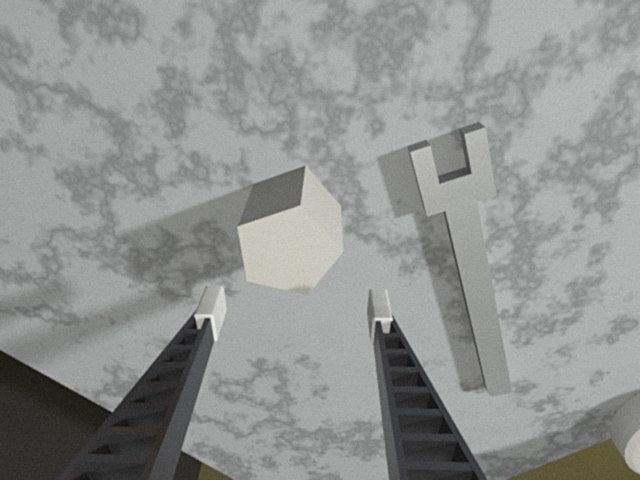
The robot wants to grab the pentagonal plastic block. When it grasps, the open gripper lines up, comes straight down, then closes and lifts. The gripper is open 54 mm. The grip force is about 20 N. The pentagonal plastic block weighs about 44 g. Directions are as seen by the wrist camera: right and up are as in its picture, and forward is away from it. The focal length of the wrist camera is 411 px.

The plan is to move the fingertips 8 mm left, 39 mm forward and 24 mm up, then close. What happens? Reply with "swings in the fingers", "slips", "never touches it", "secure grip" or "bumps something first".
secure grip

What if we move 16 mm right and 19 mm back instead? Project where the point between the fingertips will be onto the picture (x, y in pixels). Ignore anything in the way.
(340, 307)

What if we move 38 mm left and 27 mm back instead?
(170, 312)

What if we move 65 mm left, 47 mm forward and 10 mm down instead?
(170, 307)

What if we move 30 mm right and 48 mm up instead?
(375, 172)

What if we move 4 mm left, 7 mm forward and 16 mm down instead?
(286, 336)

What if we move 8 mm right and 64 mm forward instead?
(318, 282)

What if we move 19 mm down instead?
(297, 350)
